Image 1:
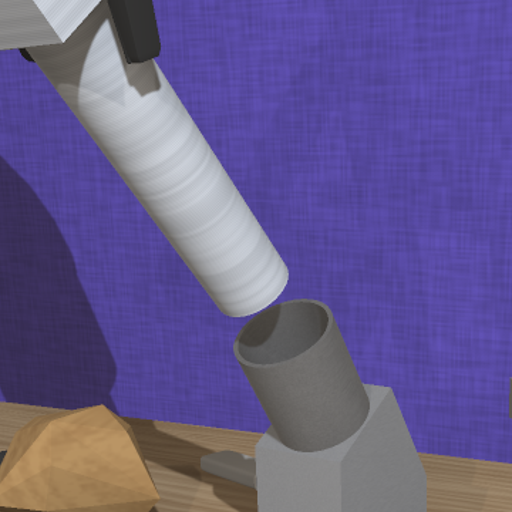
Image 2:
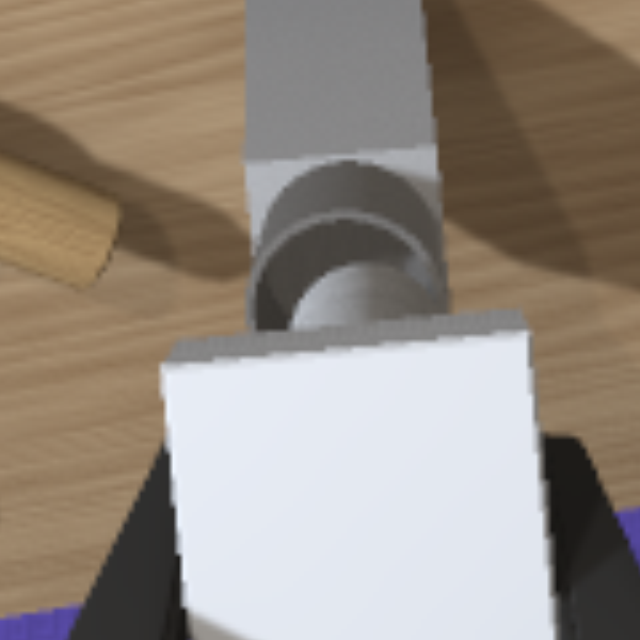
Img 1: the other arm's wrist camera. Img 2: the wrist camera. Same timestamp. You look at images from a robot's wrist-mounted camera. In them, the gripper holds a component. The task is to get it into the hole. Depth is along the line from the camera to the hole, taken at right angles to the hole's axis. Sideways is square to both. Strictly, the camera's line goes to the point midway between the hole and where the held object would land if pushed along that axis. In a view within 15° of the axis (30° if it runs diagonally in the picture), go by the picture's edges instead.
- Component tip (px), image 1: (252, 287)
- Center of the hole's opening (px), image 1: (282, 332)
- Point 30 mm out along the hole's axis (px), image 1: (239, 241)
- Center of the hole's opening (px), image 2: (345, 308)
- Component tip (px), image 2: (367, 340)
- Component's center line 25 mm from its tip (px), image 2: (366, 373)
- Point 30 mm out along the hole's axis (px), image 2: (340, 377)
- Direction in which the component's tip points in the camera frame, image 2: [0.00, -0.04, 1.00]
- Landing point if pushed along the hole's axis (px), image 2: (368, 307)
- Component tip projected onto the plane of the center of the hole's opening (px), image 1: (273, 330)
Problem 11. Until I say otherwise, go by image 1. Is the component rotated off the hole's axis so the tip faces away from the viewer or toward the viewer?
Away
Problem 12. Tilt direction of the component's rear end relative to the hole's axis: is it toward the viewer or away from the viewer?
Toward
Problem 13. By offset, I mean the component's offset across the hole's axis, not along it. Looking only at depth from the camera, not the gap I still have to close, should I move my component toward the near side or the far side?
Toward the near side.
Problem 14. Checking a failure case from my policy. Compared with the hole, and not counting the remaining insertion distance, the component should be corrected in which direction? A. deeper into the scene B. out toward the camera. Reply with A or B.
B
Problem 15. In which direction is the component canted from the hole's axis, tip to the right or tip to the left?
Right
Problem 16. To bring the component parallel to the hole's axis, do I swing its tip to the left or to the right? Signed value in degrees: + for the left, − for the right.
7.3
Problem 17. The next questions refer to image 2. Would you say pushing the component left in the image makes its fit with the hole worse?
No
